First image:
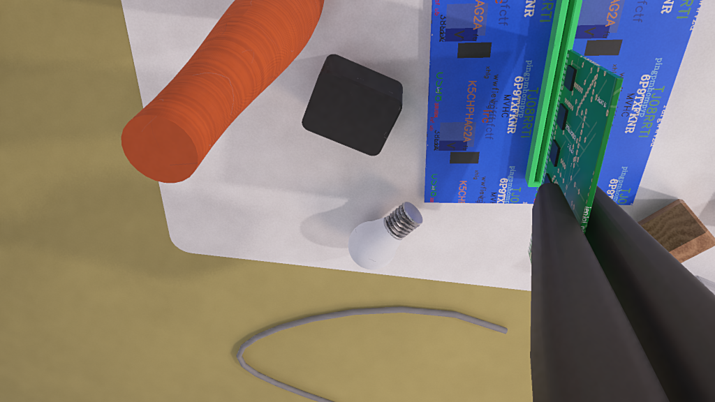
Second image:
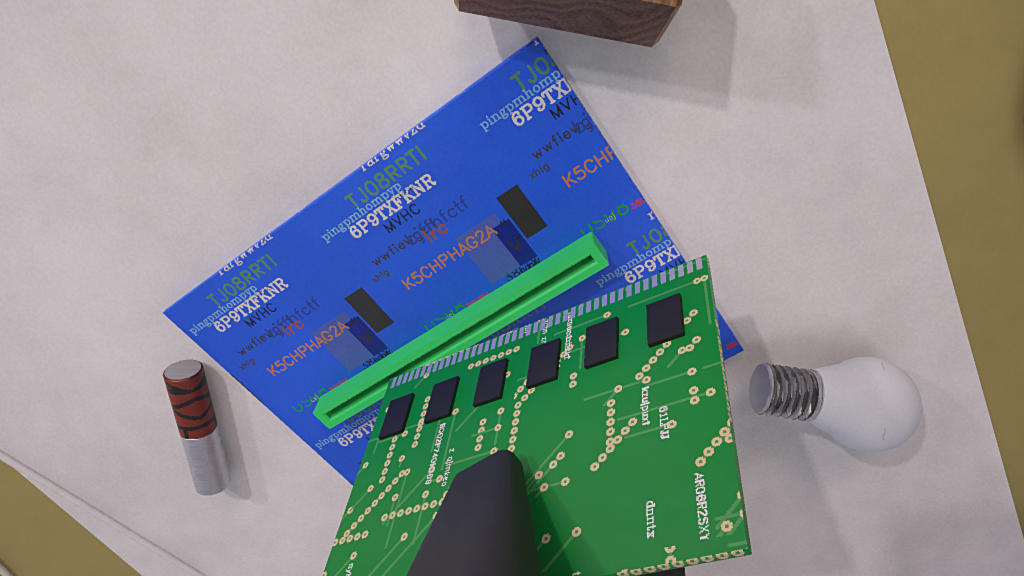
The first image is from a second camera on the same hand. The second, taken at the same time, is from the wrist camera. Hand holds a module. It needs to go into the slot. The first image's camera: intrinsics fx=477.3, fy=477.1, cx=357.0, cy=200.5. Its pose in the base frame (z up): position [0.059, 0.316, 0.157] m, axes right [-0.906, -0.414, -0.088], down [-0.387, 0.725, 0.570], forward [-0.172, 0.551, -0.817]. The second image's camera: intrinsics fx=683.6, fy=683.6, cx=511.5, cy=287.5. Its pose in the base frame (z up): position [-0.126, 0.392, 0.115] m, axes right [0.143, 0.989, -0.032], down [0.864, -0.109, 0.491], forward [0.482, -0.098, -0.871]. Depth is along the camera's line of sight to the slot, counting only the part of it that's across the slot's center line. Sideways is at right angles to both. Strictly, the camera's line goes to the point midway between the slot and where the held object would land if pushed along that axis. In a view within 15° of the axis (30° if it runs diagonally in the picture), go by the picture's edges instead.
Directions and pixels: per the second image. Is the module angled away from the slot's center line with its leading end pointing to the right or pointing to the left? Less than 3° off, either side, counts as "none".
Right

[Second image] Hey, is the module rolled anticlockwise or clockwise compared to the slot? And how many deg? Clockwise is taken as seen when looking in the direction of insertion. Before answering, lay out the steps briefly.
Across its leading end, its midline runs from (398, 377) to (697, 260)
Matched to the slot, that would run from (402, 382) to (693, 254)
So it's rolled about 3° clockwise
Answer: Clockwise, 3°

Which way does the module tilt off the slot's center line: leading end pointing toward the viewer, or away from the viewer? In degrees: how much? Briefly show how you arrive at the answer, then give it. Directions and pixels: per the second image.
Leading end at (530, 325)
30 mm back along its center line: (515, 428)
If it were straight, that would be at (529, 407)
The difference has a component of 24.2 px away from the viewer
At about 3.89 px/mm, that's 24.2 / 3.89 = 6.2 mm
Its tail end leans asin(6.2 / 30) = 12° that way, so its leading end points toward the viewer
Answer: Toward, 12°

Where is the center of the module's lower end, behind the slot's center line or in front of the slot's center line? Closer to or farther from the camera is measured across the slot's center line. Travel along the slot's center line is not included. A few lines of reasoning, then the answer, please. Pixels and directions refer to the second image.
The second image: leading end at (530, 325), slot at (450, 344)
The first image: leading end at (548, 159), slot at (554, 90)
Let g be the gap along the axis, d the offset away from the second image's camera, and s the offset to the right in the second image
s ≈ 19.4 mm
In the second image it looks -7.8 mm out along the axis: 0.57 g + 0.82 d - 0.08 s = -7.8
In the first image it looks 22.6 mm out along the axis: 0.46 g - 0.88 d + 0.16 s = 22.6
Solving: g = 11.9 mm, d = -15.9 mm
Answer: In front
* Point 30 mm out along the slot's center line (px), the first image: (575, 122)
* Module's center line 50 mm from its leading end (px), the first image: (572, 209)
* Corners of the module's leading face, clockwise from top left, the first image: (566, 55), (571, 55), (532, 247), (528, 246)
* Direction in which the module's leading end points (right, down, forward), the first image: [0.20, -0.40, 0.90]
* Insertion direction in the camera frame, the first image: [0.09, -0.57, 0.82]
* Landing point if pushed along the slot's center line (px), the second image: (531, 300)
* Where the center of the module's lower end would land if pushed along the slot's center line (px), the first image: (541, 145)
